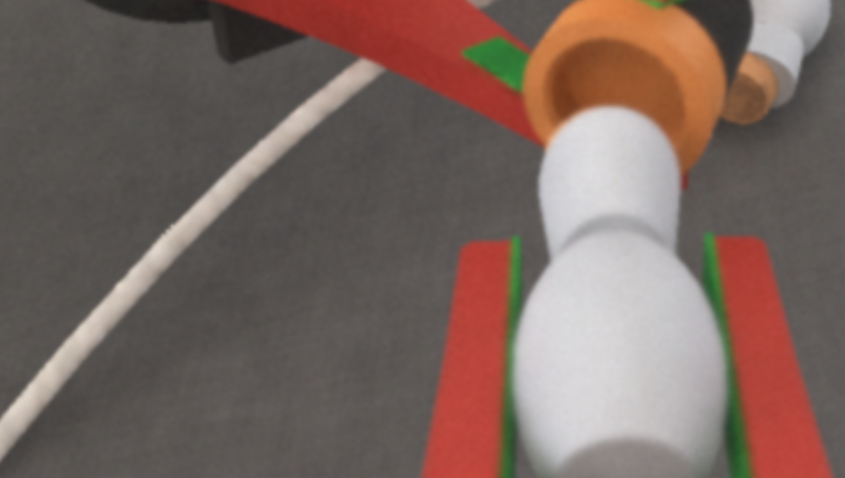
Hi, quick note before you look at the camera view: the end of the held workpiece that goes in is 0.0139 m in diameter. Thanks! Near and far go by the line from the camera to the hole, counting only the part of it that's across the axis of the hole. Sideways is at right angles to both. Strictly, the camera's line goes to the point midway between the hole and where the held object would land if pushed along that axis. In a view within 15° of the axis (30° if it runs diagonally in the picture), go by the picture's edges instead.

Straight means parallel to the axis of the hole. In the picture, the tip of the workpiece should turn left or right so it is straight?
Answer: right
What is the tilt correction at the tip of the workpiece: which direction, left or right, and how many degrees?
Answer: Right, 19°
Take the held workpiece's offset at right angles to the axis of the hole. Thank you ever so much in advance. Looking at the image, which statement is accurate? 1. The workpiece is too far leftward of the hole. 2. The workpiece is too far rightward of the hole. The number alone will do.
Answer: 2
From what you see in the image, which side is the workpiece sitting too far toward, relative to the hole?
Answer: The right
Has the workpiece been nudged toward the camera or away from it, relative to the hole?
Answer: Away from it
